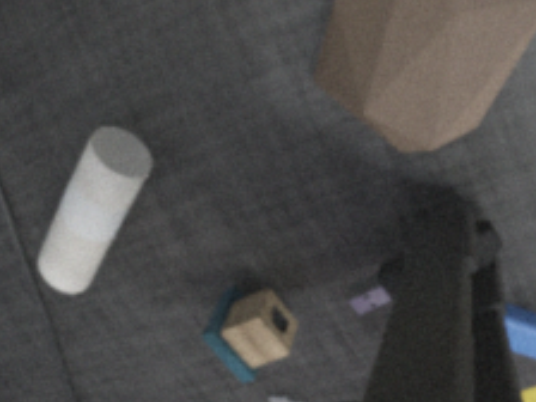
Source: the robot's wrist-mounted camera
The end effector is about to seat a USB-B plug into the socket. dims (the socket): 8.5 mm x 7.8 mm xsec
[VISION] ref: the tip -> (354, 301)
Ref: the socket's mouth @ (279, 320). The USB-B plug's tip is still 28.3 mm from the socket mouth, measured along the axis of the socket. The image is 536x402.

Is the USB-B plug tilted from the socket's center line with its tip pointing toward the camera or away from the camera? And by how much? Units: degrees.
Toward, 2°
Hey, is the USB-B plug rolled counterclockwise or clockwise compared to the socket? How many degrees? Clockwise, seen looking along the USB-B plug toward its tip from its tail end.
Can't tell exactly from this view: probably between 8° clockwise and 34° counterclockwise. A closer look or another angle would help.
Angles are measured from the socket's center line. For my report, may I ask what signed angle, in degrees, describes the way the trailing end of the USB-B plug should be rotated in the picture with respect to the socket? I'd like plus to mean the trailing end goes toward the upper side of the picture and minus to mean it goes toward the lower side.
-2°
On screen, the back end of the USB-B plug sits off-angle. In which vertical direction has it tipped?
Up
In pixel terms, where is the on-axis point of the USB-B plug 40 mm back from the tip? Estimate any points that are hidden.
(471, 246)
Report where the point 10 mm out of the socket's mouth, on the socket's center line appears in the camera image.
(303, 310)
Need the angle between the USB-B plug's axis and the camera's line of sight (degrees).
67°
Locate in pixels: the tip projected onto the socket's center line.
(351, 291)
